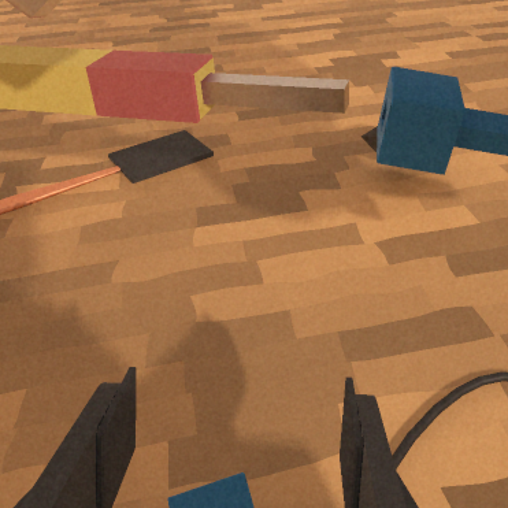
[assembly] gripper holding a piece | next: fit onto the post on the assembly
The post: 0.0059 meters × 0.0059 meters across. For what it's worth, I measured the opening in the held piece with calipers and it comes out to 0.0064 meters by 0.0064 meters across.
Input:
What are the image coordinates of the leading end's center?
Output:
[384, 113]
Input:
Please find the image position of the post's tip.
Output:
[346, 96]
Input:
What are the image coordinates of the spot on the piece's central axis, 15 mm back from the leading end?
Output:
[449, 125]
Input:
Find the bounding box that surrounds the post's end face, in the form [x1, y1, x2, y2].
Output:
[344, 79, 349, 113]
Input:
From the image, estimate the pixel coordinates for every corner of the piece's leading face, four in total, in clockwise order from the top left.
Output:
[391, 64], [392, 97], [376, 165], [377, 127]
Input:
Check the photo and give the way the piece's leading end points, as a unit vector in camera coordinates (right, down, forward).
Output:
[-0.98, -0.17, 0.02]
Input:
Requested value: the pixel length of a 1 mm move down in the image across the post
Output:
4.3
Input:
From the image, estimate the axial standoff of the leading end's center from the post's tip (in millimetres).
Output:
9
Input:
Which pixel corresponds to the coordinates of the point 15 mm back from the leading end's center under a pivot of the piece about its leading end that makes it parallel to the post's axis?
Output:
[451, 118]
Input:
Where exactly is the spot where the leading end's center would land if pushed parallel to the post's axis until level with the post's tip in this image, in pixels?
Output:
[346, 111]
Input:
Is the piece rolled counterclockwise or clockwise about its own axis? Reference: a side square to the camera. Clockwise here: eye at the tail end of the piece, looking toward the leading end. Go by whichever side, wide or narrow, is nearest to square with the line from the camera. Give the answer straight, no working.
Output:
Counterclockwise
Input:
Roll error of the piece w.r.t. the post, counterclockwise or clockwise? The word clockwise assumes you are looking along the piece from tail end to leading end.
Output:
Counterclockwise
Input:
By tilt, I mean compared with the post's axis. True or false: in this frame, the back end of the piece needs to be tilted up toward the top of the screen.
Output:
True
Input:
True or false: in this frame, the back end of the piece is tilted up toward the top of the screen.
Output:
False
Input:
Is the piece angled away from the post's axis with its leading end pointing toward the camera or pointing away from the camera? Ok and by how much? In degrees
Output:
12 deg toward
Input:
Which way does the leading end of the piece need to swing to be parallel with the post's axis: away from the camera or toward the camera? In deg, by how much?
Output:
12 deg away
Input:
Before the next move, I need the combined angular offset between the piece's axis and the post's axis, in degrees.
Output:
14
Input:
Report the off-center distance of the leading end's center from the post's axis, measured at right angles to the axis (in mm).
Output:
3
